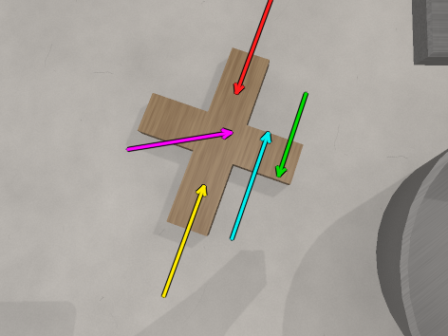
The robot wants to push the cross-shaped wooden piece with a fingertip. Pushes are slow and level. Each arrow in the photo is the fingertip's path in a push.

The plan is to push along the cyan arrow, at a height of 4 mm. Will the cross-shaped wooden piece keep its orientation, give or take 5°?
No
